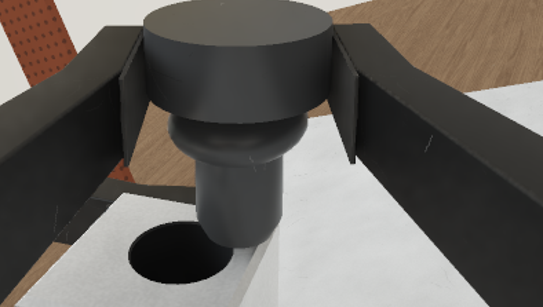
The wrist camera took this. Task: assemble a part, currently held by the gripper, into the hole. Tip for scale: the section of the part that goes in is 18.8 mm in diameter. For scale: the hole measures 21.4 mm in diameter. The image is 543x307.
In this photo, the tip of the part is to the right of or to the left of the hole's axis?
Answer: Right
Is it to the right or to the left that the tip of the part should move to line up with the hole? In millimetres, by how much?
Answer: Left, 12.6 mm
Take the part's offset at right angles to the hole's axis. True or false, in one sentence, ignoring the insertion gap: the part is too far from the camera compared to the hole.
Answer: True, it is too far from the camera.
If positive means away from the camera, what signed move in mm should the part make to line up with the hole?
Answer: -3.9 mm
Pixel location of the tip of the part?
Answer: (239, 228)
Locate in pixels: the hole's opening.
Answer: (181, 250)
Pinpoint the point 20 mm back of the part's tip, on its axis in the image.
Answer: (239, 144)
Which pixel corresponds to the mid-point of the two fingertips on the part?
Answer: (238, 60)
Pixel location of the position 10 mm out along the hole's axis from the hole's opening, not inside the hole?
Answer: (180, 208)
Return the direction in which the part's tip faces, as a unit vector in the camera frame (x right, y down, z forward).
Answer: [0.00, 0.97, 0.26]
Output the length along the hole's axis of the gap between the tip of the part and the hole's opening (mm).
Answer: 2.3 mm
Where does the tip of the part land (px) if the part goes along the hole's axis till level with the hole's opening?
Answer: (239, 237)
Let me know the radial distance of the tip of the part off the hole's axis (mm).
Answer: 13.2 mm
